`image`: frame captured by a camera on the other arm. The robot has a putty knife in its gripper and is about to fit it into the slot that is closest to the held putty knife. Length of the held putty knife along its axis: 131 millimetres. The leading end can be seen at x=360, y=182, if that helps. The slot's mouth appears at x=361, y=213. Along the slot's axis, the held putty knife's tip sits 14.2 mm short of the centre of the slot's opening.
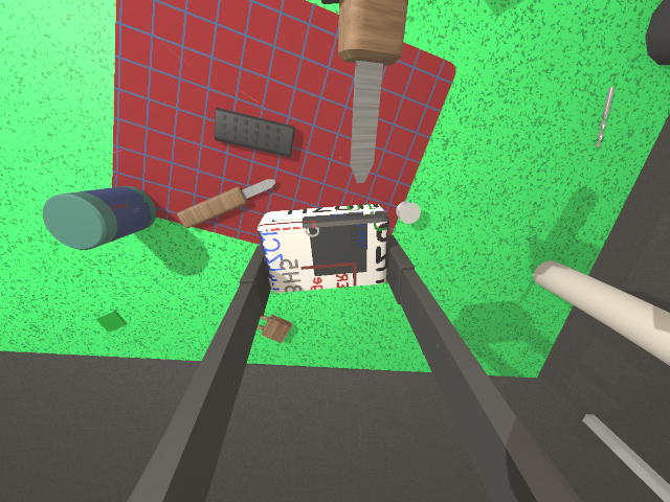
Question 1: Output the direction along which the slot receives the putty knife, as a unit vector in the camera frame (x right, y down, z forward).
[0.06, 0.87, 0.49]
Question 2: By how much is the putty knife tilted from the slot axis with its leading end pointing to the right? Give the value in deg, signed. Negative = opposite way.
-5
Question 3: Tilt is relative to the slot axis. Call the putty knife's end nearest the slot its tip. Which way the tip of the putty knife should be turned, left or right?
It should be turned to the right.
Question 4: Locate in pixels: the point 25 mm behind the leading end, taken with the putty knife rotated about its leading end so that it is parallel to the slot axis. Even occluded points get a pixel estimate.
x=360, y=119
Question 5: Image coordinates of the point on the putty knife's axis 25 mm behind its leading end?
x=365, y=119
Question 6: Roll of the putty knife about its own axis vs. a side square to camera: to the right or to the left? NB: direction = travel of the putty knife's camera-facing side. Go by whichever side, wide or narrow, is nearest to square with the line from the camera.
Right
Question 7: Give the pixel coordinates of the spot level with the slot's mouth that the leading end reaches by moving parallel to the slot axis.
x=360, y=213
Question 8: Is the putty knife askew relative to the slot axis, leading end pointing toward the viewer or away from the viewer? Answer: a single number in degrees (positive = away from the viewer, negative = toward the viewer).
-1
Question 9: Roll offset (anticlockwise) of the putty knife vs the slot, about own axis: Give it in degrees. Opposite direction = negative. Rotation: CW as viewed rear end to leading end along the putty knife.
24
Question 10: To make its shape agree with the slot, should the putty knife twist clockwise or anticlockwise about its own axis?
Clockwise
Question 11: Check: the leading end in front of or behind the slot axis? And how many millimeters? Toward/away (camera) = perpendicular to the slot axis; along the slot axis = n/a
0.3 mm behind
